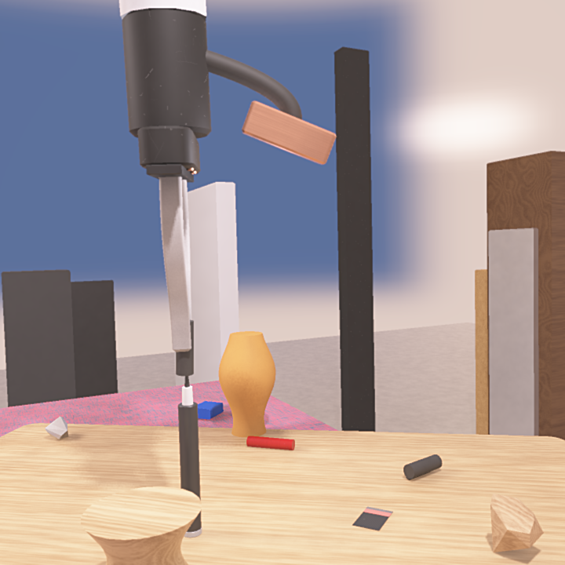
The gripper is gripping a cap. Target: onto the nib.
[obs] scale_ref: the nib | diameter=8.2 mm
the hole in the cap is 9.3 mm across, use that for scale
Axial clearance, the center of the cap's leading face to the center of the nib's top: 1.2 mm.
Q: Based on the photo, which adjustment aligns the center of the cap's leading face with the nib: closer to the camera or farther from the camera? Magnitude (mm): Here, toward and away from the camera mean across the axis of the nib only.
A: Can't tell exactly from this view: probably between 13.0 mm closer and 3.0 mm farther. A closer look or another angle would help.
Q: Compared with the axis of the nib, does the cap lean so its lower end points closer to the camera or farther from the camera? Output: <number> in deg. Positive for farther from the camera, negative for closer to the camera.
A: 2
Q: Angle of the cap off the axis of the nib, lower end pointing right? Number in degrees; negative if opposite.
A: -2
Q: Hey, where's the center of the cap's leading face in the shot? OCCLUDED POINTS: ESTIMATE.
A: (184, 374)
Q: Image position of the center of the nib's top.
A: (186, 375)
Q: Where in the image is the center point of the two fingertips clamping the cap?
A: (183, 348)
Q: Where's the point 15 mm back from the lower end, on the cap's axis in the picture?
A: (184, 354)
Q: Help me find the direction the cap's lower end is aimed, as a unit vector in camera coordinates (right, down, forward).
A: [-0.02, 1.00, 0.08]
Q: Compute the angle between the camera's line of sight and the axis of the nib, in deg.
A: 78°
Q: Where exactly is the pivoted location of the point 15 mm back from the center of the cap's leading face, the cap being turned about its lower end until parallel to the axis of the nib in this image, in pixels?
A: (184, 354)
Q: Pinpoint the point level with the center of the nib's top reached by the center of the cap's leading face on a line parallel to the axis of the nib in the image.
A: (184, 375)
